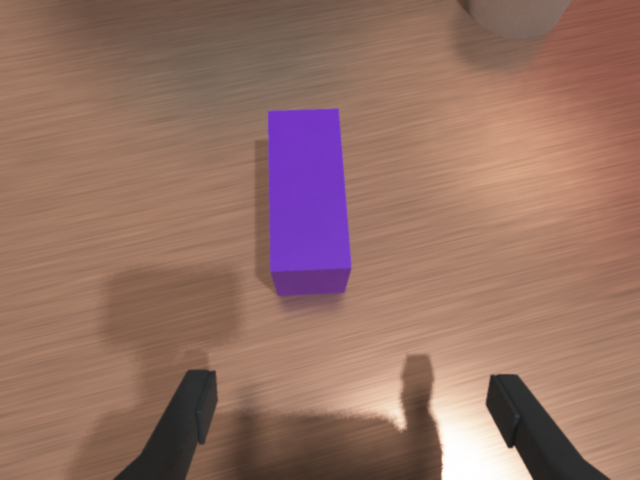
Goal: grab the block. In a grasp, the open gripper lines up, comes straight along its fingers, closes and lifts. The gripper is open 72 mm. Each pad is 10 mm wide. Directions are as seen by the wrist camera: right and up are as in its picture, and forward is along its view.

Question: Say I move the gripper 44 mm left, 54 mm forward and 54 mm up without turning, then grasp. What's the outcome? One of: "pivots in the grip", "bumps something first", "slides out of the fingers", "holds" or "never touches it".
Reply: bumps something first

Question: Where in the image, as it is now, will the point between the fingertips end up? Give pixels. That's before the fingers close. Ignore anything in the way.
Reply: (227, 202)

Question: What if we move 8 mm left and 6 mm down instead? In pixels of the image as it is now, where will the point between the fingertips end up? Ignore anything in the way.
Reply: (322, 408)

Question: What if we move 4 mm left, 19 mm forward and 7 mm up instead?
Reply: (336, 343)

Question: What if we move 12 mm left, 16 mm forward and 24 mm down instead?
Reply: (309, 447)

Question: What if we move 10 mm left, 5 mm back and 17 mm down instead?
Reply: (316, 460)
